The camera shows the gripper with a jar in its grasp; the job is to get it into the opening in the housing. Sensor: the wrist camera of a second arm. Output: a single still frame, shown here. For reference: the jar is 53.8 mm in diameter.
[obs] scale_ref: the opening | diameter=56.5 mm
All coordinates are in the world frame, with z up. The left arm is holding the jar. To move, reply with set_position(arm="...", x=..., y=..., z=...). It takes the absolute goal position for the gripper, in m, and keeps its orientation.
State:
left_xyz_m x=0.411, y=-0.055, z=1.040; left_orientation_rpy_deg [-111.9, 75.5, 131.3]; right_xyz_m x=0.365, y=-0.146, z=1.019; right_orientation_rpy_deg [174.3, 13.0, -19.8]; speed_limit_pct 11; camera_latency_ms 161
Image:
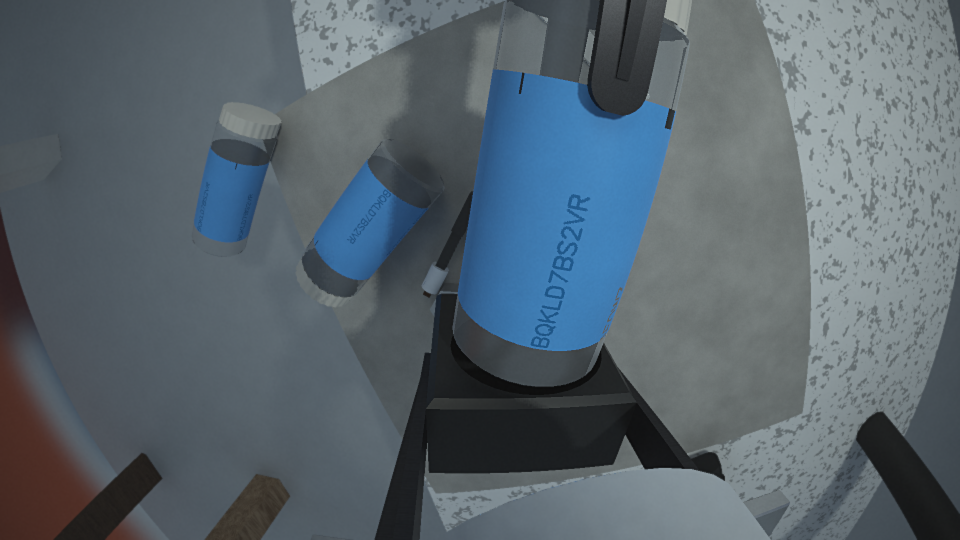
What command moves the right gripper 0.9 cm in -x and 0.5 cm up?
set_position(arm="right", x=0.356, y=-0.146, z=1.024)
